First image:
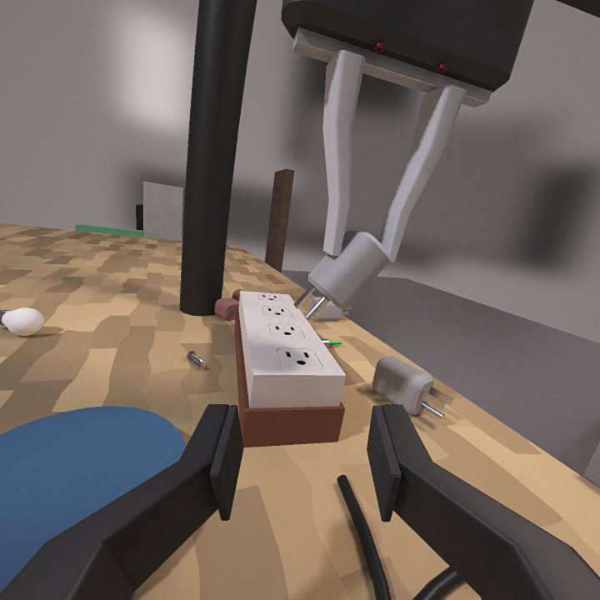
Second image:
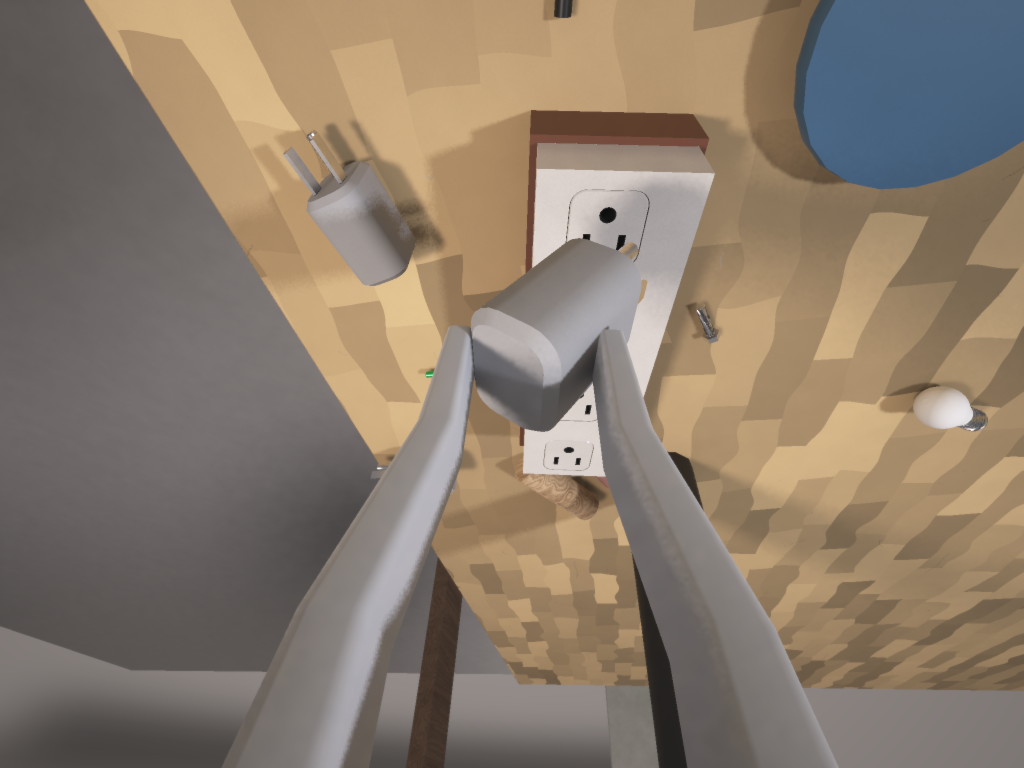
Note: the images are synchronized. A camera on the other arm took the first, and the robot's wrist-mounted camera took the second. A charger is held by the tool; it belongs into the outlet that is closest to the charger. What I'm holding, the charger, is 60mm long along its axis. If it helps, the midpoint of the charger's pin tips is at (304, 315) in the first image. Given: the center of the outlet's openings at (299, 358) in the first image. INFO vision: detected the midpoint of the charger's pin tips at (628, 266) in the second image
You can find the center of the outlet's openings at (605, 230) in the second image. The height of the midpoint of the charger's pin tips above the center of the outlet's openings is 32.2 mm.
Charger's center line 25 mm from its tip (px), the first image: (331, 285)
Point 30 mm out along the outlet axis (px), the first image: (305, 316)
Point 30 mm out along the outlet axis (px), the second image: (614, 279)
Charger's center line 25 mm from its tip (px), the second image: (585, 307)
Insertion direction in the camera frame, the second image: [0.04, -0.73, 0.68]
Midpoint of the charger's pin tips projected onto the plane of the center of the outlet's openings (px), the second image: (616, 214)
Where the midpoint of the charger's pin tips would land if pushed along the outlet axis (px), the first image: (296, 362)
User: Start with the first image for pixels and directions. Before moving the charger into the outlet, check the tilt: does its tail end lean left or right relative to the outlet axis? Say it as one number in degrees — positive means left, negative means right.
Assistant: -33
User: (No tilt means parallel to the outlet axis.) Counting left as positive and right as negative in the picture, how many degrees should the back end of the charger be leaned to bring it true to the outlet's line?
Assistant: 33°
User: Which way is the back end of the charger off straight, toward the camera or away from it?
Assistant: Away from the camera, by 12°.
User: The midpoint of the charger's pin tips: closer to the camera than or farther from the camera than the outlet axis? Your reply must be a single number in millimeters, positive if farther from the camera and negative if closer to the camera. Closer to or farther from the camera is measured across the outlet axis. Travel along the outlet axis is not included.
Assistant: -6.7
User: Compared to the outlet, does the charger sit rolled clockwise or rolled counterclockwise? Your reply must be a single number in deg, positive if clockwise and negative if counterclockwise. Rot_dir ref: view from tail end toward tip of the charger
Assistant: 0
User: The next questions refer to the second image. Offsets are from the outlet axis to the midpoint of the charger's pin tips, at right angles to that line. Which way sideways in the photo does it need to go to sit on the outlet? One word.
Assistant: left
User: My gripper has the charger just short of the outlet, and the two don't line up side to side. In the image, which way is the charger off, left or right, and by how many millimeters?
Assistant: Right, 4.8 mm
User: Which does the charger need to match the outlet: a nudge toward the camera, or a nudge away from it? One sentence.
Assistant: It needs a nudge away from the camera.
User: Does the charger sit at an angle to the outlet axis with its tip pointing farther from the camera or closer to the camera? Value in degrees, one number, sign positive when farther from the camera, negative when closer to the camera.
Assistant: 13
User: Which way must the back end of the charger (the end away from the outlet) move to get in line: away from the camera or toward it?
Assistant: Away from the camera
